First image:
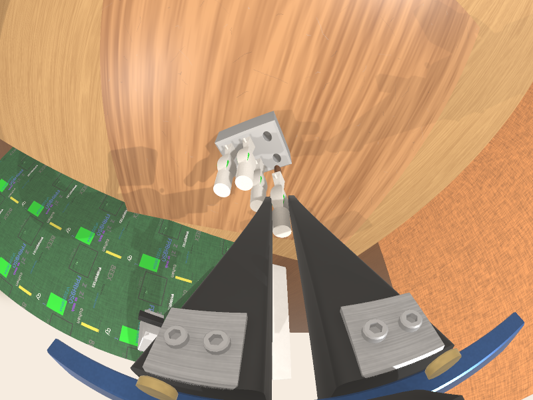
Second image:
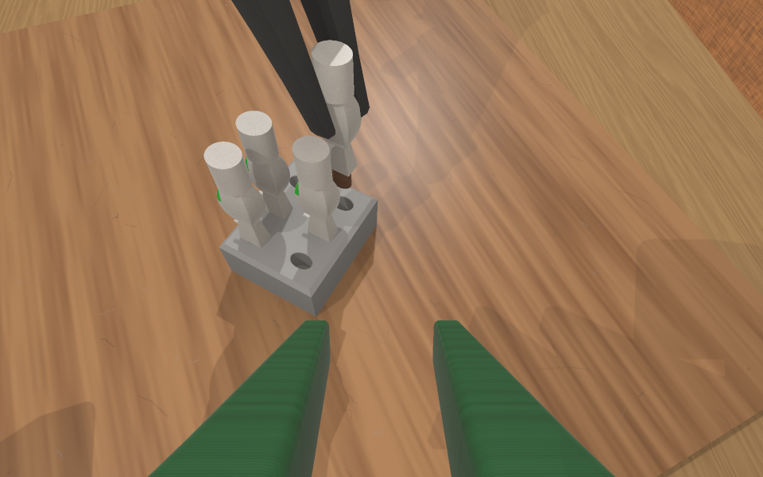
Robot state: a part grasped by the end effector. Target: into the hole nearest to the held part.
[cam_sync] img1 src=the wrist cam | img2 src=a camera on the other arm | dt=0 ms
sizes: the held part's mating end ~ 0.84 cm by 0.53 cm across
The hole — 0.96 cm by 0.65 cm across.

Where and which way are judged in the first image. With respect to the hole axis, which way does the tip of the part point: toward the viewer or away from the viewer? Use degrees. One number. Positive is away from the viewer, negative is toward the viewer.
0

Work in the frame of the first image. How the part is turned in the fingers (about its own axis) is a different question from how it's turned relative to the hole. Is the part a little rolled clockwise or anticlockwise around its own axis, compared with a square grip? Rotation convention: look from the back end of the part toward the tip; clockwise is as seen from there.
anticlockwise

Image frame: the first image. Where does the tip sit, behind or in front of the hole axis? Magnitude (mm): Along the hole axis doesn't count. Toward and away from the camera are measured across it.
behind, 0.5 mm

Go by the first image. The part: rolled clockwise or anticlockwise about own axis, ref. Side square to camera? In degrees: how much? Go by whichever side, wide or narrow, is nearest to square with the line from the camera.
Can't tell exactly from this view: somewhere between 0° and 29° anticlockwise. I'd look again from closer, or from another side.
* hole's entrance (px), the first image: (276,158)
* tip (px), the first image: (277,169)
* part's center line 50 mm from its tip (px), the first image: (281,216)
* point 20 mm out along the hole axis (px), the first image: (278,172)
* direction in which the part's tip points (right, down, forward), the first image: [0.00, -0.70, 0.71]
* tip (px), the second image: (342,182)
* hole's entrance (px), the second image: (342,203)
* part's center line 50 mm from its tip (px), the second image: (334,85)
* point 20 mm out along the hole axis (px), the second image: (340,174)
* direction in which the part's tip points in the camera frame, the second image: [-0.02, 0.51, 0.86]
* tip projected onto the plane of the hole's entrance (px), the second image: (343,203)
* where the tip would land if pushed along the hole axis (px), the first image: (276,158)

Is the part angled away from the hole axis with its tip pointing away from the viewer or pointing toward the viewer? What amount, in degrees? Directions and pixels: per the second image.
0°
